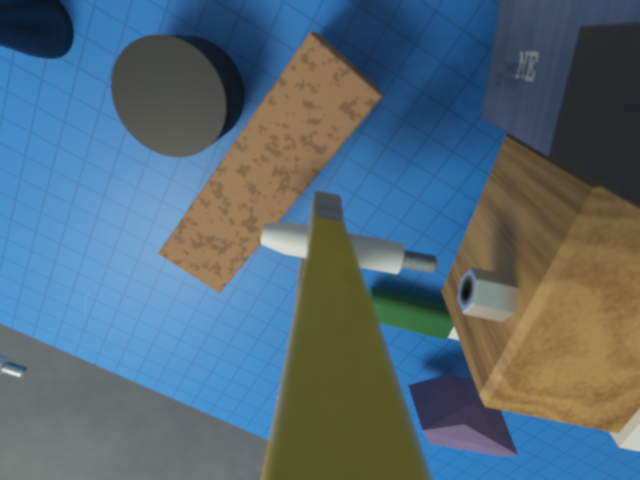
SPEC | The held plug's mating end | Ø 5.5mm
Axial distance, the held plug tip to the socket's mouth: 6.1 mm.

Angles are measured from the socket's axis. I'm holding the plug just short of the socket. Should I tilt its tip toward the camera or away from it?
Toward the camera.
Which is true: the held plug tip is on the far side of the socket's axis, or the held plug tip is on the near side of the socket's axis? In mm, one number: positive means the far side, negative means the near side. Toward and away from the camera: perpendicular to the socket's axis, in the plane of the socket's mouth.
11
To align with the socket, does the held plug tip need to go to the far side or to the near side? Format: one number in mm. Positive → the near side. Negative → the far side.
11
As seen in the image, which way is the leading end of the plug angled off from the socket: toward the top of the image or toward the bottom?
top
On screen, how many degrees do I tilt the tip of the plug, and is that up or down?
2°, down
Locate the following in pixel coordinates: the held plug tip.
(434, 264)
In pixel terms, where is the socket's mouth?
(466, 290)
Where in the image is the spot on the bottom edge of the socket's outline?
(464, 300)
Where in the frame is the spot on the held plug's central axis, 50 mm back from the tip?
(267, 234)
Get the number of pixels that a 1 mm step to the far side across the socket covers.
1.6
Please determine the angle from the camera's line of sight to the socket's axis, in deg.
67°
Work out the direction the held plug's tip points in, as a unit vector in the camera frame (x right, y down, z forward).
[0.98, 0.18, 0.07]
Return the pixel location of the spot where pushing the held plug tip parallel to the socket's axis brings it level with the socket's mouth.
(454, 268)
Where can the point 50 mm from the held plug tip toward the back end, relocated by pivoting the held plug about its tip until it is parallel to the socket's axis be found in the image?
(268, 229)
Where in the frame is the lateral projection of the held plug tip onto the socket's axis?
(444, 285)
